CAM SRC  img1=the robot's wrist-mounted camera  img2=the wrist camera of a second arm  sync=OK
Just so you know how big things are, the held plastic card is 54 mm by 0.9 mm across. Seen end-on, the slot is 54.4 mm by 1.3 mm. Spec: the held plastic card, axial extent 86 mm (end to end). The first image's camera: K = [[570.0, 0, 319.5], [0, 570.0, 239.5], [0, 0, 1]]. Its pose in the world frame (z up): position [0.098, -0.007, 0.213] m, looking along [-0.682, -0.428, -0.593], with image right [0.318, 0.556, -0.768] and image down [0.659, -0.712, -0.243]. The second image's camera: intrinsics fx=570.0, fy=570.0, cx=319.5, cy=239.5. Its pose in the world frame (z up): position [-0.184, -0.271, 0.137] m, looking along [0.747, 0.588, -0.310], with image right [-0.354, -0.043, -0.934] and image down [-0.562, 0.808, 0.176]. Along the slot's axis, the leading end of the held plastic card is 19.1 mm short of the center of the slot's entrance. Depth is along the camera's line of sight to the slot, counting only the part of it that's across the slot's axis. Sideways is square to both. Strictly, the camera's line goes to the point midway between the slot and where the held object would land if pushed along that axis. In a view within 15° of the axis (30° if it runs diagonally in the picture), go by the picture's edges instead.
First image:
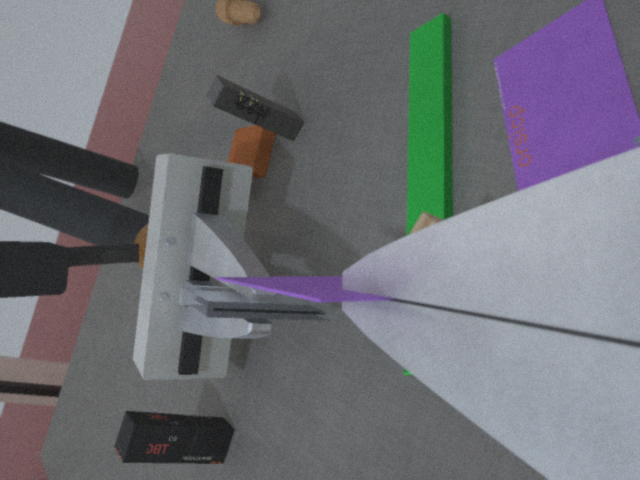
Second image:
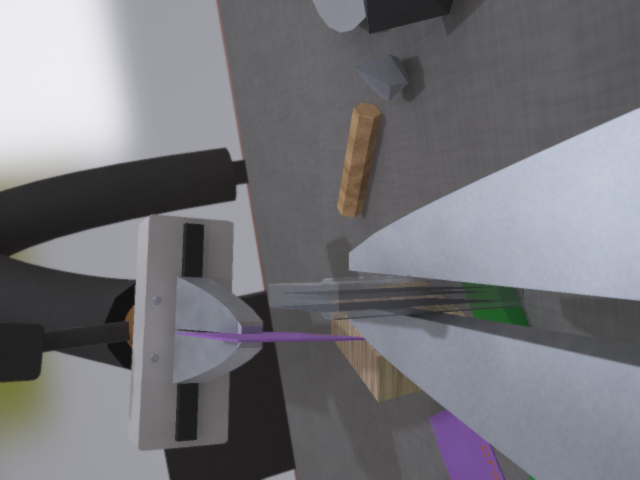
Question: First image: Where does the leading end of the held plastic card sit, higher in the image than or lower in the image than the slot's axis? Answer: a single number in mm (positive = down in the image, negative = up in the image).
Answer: -14
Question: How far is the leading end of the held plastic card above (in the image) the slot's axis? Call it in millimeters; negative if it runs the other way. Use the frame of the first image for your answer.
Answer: 14
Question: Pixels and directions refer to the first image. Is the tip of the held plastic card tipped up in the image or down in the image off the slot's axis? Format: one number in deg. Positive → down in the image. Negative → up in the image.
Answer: 3
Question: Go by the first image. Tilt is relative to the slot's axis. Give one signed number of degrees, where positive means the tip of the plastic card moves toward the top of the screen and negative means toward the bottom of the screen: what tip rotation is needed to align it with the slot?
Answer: 3
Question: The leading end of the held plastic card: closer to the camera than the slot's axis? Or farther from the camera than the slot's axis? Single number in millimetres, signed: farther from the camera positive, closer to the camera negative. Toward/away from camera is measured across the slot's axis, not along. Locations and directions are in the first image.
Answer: -11
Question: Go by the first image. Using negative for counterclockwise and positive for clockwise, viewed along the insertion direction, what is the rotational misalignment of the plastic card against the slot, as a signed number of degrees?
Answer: -4°
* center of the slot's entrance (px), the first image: [273, 311]
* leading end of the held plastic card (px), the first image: [280, 277]
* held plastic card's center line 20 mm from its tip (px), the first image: [302, 281]
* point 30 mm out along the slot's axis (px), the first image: [302, 324]
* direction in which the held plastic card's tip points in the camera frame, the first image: [-0.46, -0.01, 0.89]
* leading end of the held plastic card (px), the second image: [311, 339]
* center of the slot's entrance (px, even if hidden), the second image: [354, 291]
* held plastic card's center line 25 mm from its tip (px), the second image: [283, 337]
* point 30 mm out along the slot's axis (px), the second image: [313, 290]
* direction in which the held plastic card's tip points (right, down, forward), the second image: [0.45, -0.12, -0.88]
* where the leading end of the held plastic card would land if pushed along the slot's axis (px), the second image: [338, 345]
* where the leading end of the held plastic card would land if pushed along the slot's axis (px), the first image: [263, 272]
